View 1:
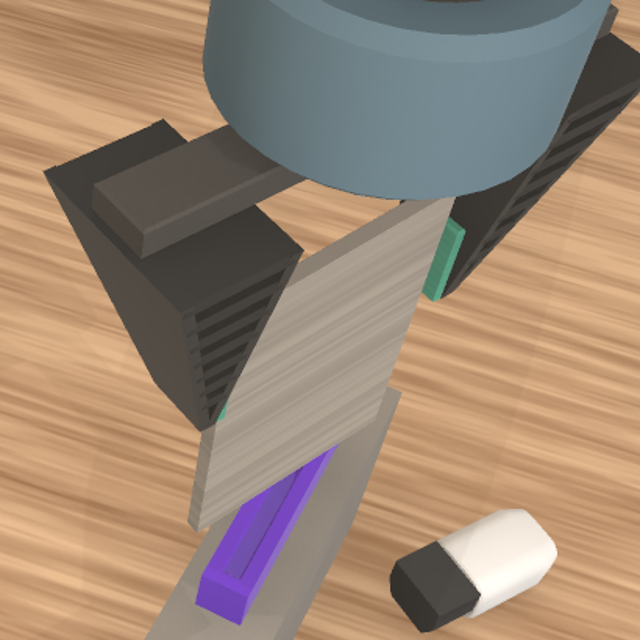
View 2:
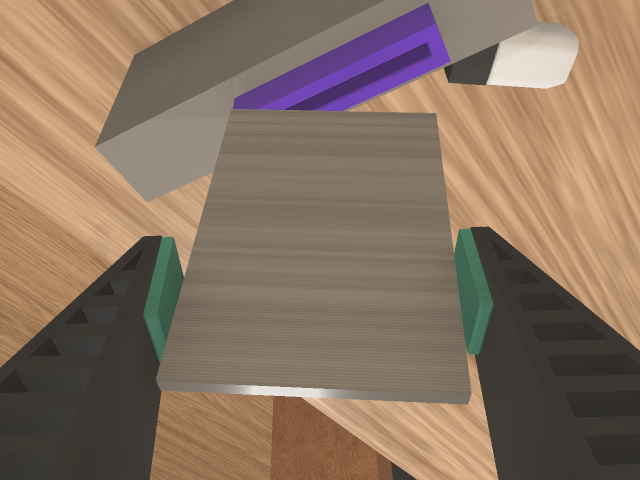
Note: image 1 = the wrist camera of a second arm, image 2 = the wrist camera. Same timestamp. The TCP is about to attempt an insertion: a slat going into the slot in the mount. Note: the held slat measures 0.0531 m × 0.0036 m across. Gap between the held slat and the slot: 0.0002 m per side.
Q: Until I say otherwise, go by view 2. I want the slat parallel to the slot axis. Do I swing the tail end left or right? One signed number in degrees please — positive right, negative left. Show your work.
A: Tip at (332, 116)
50 mm back along its center line: (321, 260)
If it were straight, that would be at (342, 251)
The difference has a component of 21.6 px left
At about 4.95 px/mm, that's 21.6 / 4.95 = 4.4 mm
Its tail end leans asin(4.4 / 50) = 5° that way, so its tip points right
Final answer: 5
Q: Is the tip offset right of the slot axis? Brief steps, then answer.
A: Tip at (332, 116), slot at (337, 92)
Gap along the axis ≈ 10.4 mm
Pushed straight in, it lands at (331, 95)
Its miss has a component of 5.9 px left
Scale that way ≈ 3.66 px/mm
Offset = 5.9 / 3.66 = 1.6 mm
Final answer: no
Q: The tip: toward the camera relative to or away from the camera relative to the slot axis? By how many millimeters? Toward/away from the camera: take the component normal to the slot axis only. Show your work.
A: View 2: tip at (332, 116), slot at (337, 92)
View 1: tip at (283, 470), slot at (278, 490)
Let g be the gap along the axis, d the offset away from view 2's camera, and s the offset to the right in view 2
s ≈ -1.6 mm
In view 2 it looks 5.8 mm out along the axis: 0.5 g + 0.87 d + 0.01 s = 5.8
In view 1 it looks 4.8 mm out along the axis: 0.59 g - 0.44 d + 0.68 s = 4.8
Solving: g = 10.5 mm, d = 0.7 mm
Final answer: 0.7 mm away
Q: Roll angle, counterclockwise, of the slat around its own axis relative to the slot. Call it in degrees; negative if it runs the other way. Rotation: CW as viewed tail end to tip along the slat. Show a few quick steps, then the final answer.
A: Across its tip, its midline runs from (232, 114) to (435, 118)
Matched to the slot, that would run from (247, 149) to (429, 78)
So it's rolled about 26° clockwise
Final answer: -26
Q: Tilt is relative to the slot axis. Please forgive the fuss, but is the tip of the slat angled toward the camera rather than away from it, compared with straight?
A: Yes
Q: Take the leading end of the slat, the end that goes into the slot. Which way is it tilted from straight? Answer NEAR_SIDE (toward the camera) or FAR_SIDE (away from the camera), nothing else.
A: NEAR_SIDE
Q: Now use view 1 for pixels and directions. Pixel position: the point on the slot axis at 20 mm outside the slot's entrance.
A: (293, 439)
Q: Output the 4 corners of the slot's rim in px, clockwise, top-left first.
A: (314, 411), (328, 417), (239, 577), (224, 570)
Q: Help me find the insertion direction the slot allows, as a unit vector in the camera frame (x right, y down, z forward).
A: [-0.06, 0.60, 0.80]
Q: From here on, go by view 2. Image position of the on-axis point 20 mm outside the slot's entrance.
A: (340, 134)
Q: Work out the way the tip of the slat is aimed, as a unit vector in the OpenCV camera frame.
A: [0.06, -0.73, 0.68]
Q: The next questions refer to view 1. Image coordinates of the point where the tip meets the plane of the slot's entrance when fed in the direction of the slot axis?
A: (275, 495)
